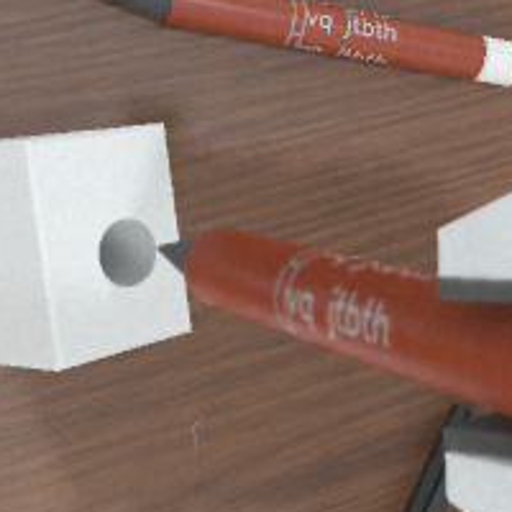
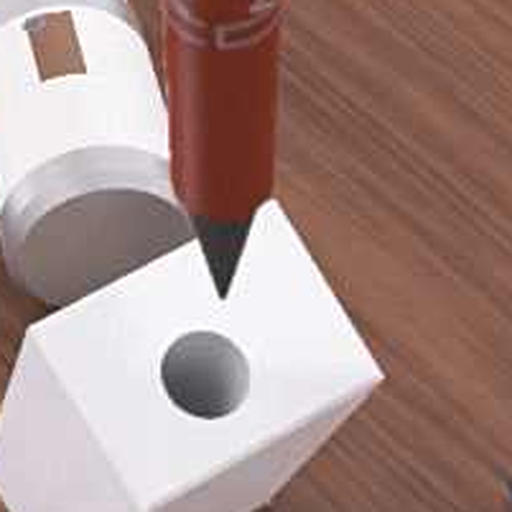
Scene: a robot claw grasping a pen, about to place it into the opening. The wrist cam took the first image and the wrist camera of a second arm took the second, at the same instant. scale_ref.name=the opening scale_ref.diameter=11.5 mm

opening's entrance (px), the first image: [128, 252]
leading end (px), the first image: [160, 248]
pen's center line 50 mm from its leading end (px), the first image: [315, 294]
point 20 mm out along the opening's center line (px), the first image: [206, 253]
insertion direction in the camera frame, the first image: [-0.78, 0.03, 0.63]
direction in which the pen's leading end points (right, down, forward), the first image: [-0.58, -0.06, 0.81]
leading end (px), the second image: [222, 297]
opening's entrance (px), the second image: [206, 374]
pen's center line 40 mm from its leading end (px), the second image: [222, 71]
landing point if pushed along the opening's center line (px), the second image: [198, 337]
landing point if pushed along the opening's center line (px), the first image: [104, 247]
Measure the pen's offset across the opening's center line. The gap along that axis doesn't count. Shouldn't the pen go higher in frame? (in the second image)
No
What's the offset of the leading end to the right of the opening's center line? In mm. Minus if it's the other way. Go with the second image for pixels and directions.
-1
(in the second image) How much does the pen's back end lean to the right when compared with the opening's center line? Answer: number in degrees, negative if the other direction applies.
-11.8
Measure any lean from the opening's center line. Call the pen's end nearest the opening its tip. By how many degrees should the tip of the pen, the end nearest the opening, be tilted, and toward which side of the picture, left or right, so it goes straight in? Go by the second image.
11.8° to the left
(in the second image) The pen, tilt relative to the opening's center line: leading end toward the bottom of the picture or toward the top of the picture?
down
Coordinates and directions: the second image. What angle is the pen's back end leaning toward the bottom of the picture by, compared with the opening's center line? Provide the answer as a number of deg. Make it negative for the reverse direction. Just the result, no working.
-11.8
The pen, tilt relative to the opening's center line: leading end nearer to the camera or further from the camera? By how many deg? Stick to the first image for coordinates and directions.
further, 15.6°
